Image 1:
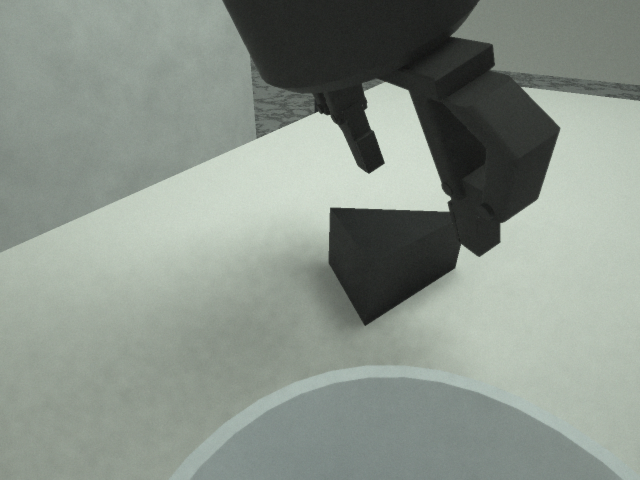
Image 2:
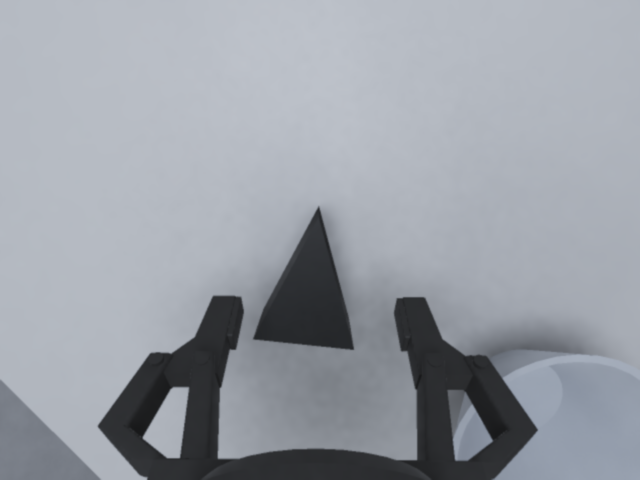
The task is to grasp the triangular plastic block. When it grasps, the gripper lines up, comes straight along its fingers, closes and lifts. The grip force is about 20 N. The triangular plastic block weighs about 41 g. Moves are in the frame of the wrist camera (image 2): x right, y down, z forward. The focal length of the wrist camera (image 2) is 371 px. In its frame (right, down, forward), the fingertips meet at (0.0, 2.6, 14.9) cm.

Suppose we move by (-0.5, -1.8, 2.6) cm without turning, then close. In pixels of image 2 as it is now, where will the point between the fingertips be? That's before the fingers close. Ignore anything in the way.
(309, 256)

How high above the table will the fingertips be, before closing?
1.7 cm

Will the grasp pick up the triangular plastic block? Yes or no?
Yes
